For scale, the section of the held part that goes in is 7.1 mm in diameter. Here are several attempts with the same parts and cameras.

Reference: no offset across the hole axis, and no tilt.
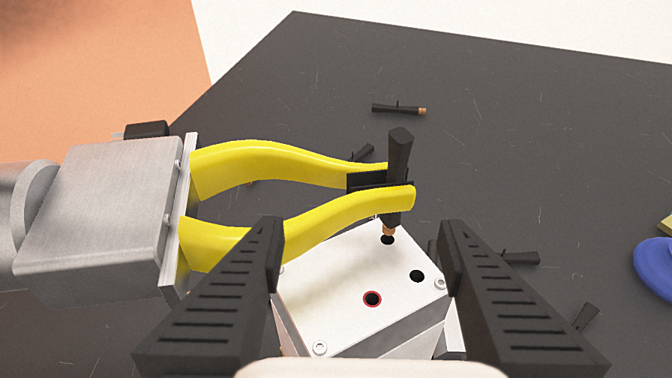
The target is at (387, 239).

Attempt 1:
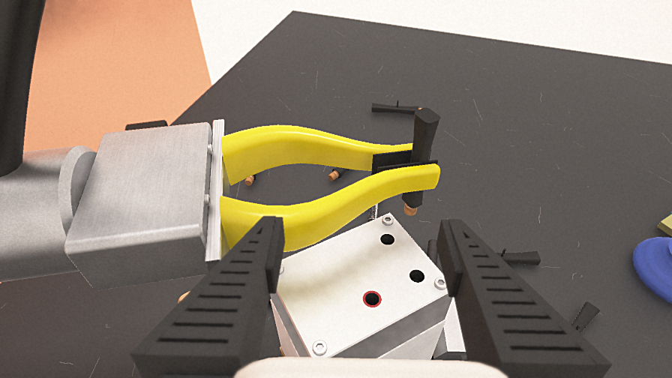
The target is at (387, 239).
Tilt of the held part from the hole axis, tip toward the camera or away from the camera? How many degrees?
0 degrees
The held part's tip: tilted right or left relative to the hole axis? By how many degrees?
0 degrees
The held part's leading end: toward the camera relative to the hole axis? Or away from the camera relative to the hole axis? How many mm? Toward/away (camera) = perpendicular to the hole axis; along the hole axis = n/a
16 mm away
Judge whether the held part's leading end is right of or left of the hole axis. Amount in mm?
10 mm right
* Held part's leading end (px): (410, 211)

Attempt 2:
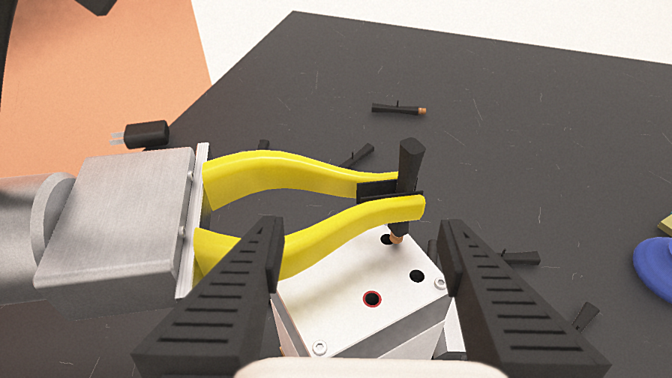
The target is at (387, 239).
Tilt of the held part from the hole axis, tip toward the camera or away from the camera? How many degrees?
1 degree toward
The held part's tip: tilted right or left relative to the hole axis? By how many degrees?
1 degree left
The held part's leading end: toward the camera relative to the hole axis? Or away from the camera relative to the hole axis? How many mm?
1 mm toward
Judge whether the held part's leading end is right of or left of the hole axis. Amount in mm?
5 mm right
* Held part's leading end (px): (396, 238)

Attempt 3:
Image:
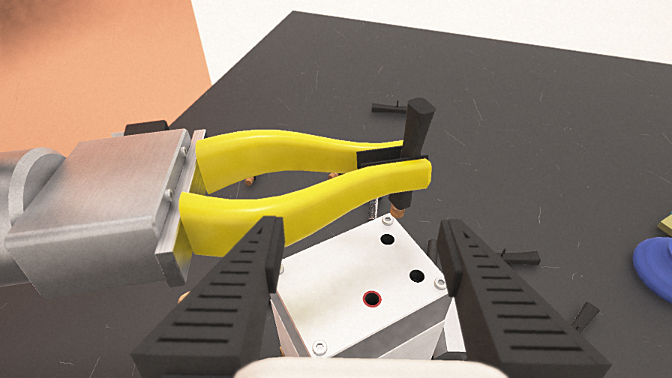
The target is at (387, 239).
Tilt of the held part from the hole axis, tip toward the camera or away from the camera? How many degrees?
1 degree toward
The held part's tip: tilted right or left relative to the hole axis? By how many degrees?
3 degrees left
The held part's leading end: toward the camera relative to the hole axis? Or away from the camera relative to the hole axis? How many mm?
0 mm
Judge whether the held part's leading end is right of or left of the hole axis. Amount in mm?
3 mm right
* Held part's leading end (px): (396, 213)

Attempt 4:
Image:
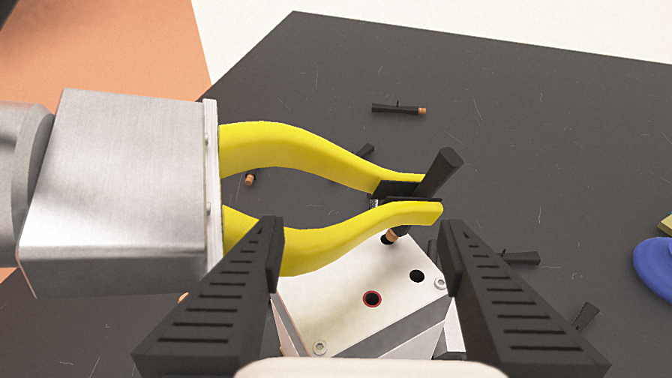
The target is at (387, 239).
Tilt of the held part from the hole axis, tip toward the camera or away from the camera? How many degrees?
0 degrees
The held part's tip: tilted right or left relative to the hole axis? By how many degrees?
19 degrees left
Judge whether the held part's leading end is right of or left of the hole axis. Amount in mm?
2 mm right
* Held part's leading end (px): (391, 236)

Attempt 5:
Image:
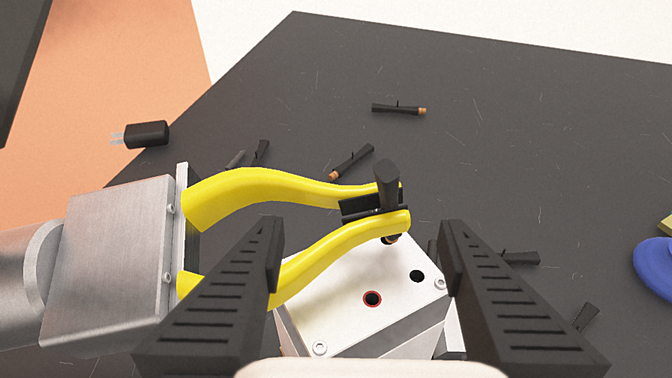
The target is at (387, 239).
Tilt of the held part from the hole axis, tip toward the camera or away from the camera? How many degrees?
15 degrees away
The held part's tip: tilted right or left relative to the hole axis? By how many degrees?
5 degrees right
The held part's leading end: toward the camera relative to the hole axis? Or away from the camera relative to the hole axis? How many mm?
4 mm toward
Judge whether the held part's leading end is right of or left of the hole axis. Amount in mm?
2 mm right
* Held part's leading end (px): (391, 237)

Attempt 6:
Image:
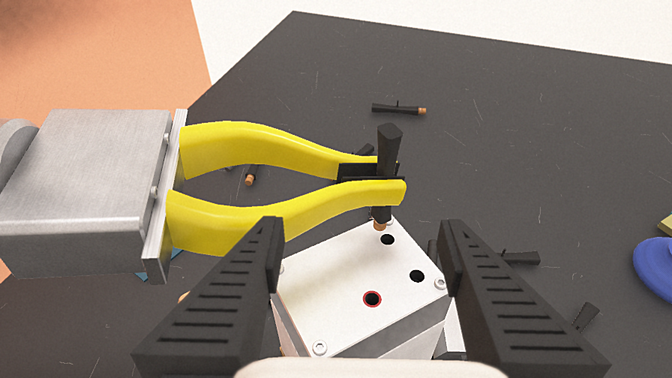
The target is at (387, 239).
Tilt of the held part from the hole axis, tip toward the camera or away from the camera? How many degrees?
0 degrees
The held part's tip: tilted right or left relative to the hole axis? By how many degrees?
0 degrees
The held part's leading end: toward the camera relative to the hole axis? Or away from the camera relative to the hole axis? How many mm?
2 mm away
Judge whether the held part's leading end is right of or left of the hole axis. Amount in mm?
5 mm left
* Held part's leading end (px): (379, 226)

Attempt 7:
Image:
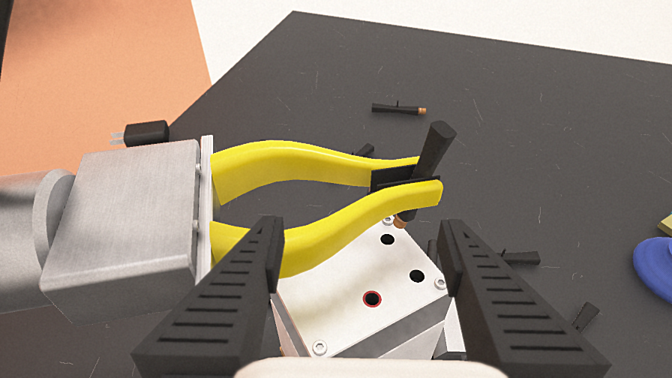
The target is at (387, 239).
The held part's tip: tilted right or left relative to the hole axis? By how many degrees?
11 degrees left
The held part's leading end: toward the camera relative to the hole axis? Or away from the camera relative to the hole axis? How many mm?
2 mm away
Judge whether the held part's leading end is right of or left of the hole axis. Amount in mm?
5 mm right
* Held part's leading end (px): (399, 223)
